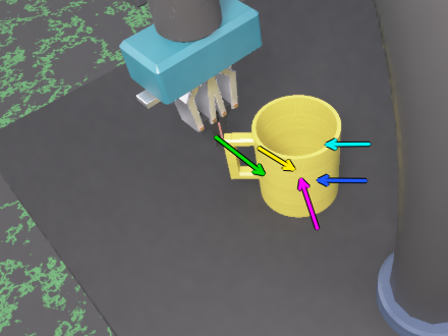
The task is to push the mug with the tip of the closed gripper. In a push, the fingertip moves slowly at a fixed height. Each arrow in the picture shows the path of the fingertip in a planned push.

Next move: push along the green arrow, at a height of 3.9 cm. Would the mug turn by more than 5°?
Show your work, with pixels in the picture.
The push goes from (216, 137) to (262, 173).
In the picture, it goes mostly right.
The center of mass is at (292, 162).
The push's line passes below the center of mass.
Pushing right, below the center of mass, turns it counterclockwise.
Answer: Yes.
